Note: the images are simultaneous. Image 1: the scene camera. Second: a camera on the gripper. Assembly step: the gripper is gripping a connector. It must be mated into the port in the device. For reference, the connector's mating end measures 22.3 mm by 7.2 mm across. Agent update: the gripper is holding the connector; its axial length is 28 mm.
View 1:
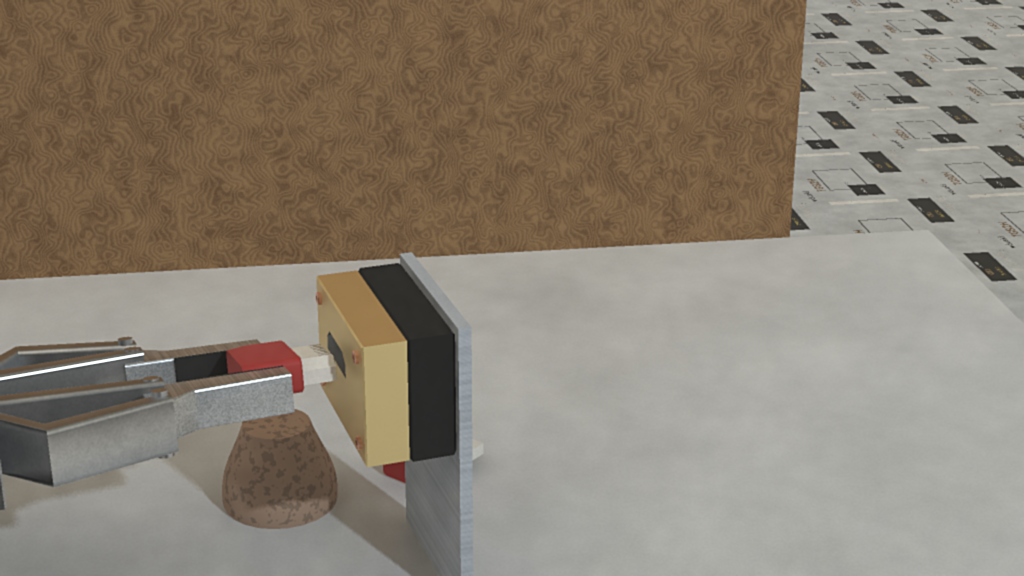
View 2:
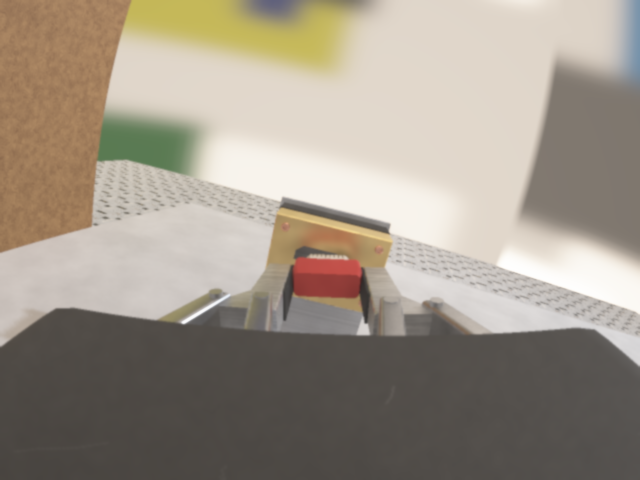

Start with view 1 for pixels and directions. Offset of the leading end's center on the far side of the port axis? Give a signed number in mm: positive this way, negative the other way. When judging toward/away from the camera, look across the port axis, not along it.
-4.1
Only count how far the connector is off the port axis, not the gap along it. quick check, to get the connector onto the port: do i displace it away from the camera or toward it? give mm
away from the camera, 4.1 mm
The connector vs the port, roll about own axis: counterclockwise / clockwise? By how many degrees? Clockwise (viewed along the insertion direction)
counterclockwise, 11.9 degrees
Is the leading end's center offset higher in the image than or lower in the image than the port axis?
lower
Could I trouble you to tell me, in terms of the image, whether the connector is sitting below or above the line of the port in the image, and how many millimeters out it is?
Below, 2.0 mm
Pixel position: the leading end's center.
(327, 360)
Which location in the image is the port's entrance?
(336, 352)
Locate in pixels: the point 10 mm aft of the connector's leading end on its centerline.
(295, 365)
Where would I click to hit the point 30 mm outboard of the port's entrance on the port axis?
(239, 366)
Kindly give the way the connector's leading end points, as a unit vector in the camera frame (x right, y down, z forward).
[0.94, -0.13, 0.32]
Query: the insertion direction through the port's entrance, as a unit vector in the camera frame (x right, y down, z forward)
[0.94, -0.13, 0.31]
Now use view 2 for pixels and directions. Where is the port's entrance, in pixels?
(318, 257)
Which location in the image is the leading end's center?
(327, 262)
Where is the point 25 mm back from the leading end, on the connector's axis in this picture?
(326, 282)
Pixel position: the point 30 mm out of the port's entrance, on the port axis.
(314, 281)
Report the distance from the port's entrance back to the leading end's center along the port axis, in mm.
3.9 mm
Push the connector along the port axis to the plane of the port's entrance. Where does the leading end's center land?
(327, 259)
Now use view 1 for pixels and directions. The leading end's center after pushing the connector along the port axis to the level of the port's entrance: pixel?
(339, 358)
